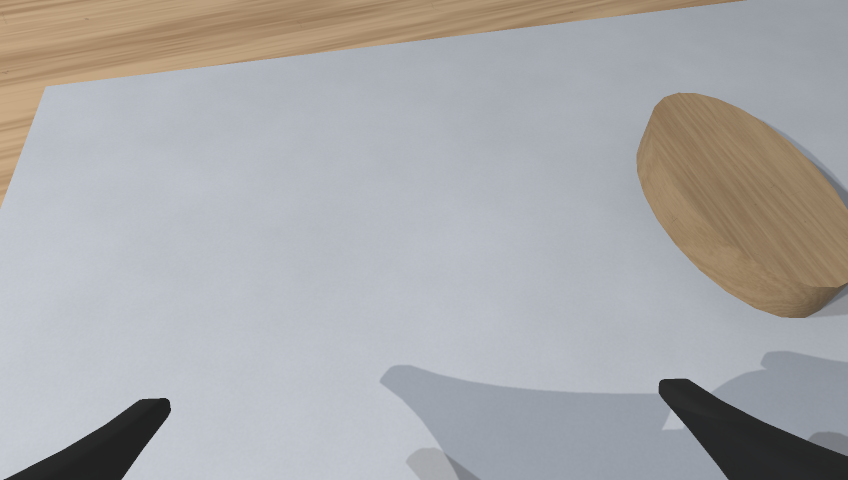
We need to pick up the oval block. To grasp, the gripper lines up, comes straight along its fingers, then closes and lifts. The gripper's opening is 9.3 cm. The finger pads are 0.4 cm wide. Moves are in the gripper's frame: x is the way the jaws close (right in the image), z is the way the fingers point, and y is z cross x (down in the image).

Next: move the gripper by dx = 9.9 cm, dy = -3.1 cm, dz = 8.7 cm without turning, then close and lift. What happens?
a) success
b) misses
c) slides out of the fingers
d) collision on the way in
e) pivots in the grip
a

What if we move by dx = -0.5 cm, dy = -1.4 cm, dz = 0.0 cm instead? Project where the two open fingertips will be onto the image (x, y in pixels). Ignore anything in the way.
(132, 337) and (634, 320)

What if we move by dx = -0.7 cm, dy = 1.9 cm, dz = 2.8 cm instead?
(200, 420) and (575, 406)
